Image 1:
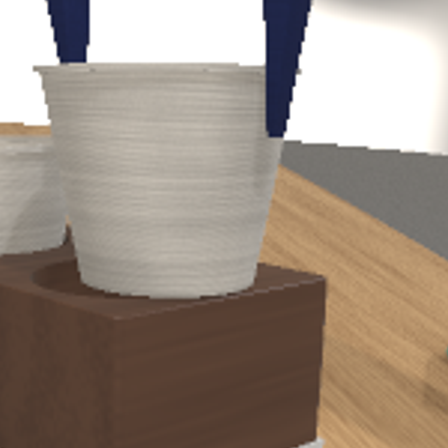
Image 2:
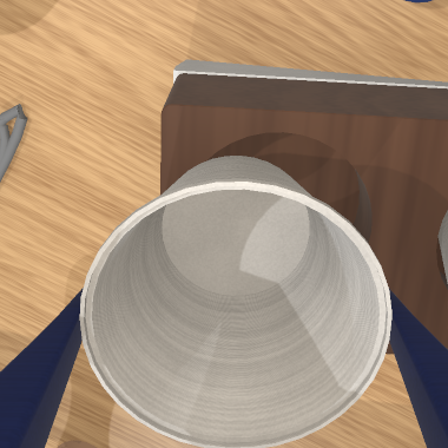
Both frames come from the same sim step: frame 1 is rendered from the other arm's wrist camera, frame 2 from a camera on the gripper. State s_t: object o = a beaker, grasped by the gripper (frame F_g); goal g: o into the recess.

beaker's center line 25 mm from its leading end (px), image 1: (167, 190)
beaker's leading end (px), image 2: (235, 229)
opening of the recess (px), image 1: (134, 275)
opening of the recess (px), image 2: (275, 226)
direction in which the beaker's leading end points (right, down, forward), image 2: [0.00, -0.42, 0.91]
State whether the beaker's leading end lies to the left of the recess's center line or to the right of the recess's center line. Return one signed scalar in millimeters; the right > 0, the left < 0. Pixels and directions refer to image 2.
-13
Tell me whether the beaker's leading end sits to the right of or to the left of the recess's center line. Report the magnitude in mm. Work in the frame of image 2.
13 mm left
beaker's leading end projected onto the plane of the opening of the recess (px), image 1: (167, 282)
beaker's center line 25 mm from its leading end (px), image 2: (235, 264)
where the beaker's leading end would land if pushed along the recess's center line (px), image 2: (235, 228)
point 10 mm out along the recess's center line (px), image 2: (277, 239)
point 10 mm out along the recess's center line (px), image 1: (134, 241)
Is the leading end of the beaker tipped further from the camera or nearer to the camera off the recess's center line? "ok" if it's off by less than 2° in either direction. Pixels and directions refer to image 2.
ok
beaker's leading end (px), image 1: (167, 278)
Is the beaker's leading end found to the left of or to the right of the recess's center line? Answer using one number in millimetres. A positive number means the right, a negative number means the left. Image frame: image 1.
+9
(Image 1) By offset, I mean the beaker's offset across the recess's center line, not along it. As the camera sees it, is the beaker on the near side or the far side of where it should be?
the near side
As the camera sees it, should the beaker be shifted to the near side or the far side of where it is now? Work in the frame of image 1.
the far side
